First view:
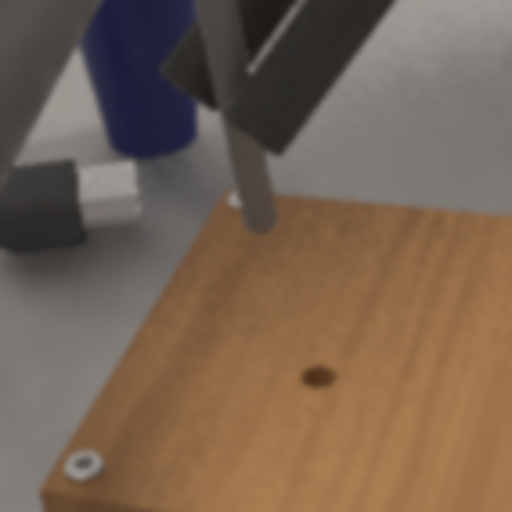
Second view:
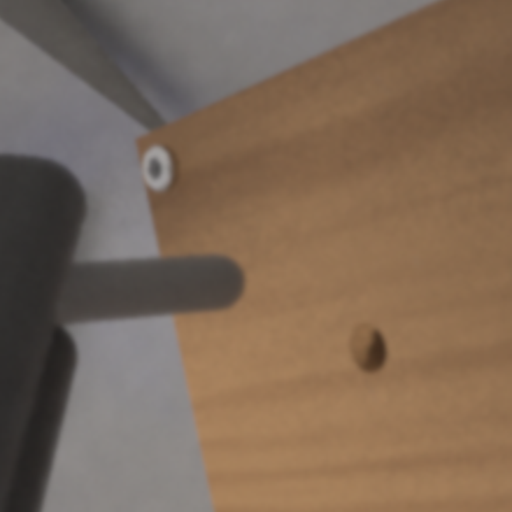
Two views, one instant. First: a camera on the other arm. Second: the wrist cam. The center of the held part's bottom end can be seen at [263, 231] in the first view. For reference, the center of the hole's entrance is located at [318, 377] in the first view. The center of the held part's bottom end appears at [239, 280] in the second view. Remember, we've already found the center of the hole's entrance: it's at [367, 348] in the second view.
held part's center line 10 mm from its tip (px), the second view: [156, 286]
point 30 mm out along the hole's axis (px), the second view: [164, 397]
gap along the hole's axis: 23 mm
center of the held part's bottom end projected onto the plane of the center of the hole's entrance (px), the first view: [273, 344]
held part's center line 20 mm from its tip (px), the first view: [241, 123]
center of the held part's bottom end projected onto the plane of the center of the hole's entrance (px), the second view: [392, 253]
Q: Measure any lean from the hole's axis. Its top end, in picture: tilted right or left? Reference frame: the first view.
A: left
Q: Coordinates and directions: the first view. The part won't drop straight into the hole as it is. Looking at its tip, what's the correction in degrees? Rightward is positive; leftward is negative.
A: -6°
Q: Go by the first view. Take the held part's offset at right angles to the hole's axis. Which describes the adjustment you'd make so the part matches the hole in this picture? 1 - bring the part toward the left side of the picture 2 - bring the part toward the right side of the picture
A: 2
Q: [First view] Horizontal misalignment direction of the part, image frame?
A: left
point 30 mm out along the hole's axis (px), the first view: [308, 223]
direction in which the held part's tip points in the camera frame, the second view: [0.81, -0.05, 0.59]
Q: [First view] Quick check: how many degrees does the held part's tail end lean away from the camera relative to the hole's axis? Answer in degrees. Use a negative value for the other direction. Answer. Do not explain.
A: -1
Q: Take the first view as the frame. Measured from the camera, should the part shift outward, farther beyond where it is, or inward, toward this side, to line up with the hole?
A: Inward
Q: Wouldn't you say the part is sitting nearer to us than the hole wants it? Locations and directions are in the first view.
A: No
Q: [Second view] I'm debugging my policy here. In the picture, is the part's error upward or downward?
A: Upward
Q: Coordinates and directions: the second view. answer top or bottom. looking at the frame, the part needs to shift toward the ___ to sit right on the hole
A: bottom
